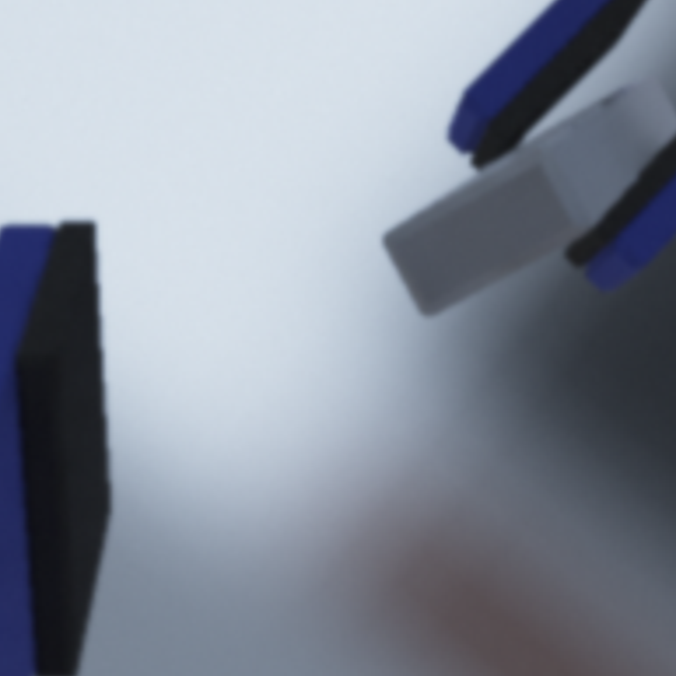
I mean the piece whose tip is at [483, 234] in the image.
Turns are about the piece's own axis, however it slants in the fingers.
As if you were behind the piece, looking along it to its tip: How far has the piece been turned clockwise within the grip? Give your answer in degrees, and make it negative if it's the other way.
-17

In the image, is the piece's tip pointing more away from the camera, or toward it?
toward

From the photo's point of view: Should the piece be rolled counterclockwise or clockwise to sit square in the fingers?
counterclockwise
